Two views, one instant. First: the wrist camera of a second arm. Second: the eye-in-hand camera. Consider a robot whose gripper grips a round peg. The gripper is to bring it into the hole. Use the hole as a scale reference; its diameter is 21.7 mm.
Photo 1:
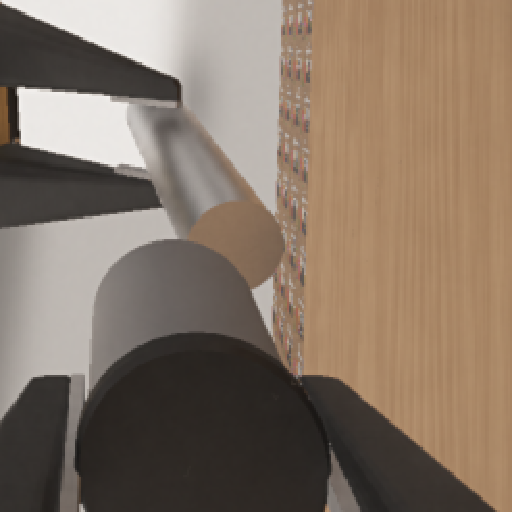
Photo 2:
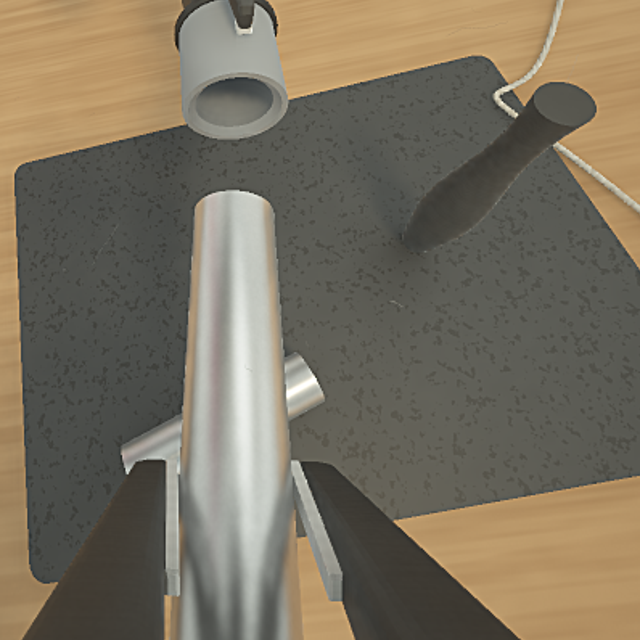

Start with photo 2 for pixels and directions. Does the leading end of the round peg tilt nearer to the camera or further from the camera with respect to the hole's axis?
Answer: Further
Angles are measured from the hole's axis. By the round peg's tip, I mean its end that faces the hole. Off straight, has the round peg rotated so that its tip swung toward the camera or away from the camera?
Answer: Away from the camera
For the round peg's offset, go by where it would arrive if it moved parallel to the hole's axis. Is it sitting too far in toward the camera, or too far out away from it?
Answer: Too far out away from it
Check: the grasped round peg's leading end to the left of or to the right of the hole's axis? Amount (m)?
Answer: 0.0035 m left
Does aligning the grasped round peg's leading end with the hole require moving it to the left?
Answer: No
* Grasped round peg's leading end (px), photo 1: [235, 247]
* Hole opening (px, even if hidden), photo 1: [174, 320]
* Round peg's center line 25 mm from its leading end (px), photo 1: [203, 194]
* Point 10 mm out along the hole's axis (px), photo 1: [168, 290]
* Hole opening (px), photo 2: [234, 109]
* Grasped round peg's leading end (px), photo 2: [233, 213]
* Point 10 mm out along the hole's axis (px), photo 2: [238, 138]
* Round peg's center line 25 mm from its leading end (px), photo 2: [233, 300]
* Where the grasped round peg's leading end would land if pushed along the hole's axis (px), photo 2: [225, 141]
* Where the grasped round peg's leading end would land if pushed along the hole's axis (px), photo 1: [263, 311]
